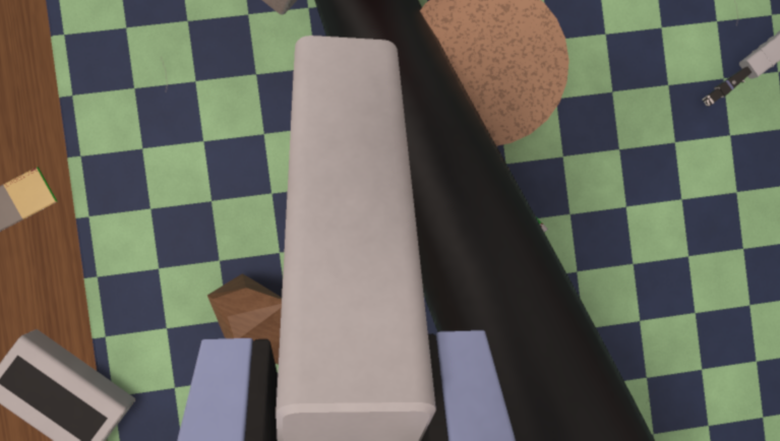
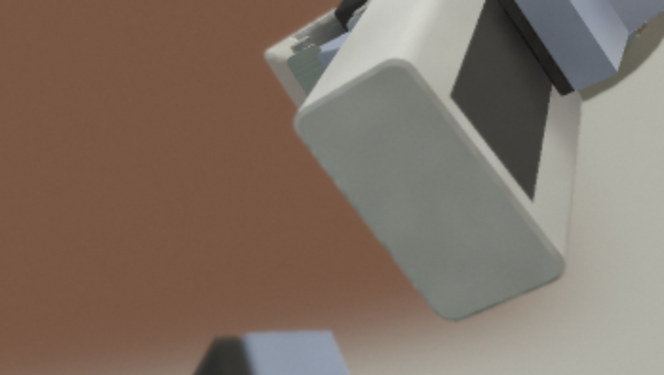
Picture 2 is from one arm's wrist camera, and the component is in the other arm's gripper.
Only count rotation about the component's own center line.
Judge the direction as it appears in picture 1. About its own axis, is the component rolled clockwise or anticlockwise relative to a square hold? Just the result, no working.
Clockwise
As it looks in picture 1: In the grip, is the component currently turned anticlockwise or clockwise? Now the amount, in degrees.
Clockwise, 4 degrees
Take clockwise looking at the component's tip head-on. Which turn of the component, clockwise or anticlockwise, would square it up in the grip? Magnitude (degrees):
Clockwise, 4 degrees
